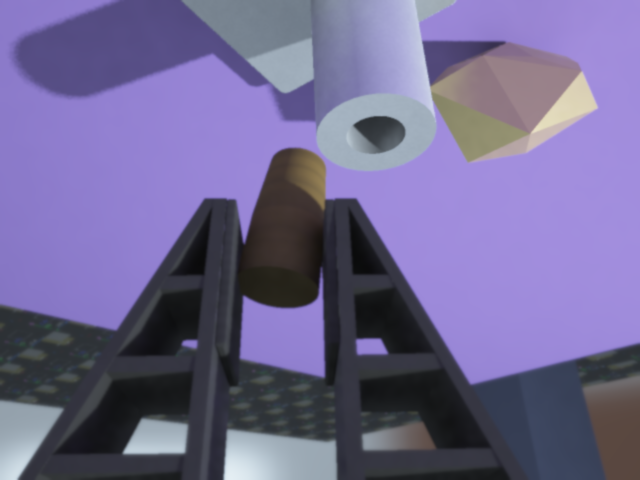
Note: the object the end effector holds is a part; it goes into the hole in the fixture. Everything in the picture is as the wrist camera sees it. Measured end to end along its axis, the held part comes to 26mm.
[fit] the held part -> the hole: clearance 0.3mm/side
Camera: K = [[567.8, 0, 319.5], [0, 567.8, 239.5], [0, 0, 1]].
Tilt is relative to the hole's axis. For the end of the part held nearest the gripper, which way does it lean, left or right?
left
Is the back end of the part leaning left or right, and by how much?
Left, 8°
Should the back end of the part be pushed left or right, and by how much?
Right, 8°
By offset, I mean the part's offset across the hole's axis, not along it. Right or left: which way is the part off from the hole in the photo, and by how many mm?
Left, 16 mm
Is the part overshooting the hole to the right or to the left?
left
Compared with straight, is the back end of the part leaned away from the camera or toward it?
Toward the camera
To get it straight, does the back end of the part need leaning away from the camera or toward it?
Away from the camera
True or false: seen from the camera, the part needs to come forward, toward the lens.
False
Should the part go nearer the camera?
No
